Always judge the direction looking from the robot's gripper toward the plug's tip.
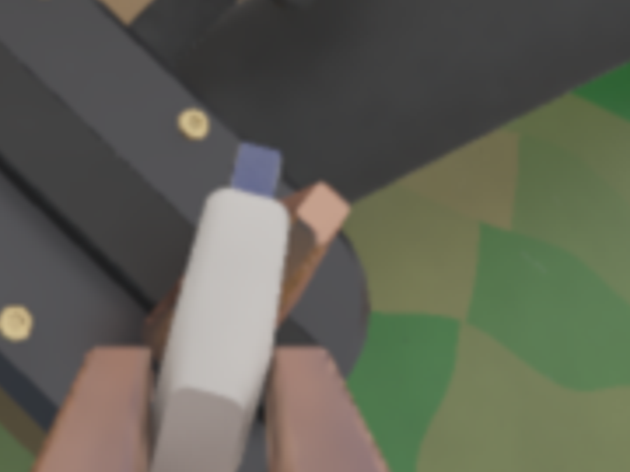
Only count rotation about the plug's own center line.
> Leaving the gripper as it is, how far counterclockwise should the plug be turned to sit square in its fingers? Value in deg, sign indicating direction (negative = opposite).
12
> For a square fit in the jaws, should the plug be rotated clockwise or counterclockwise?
counterclockwise
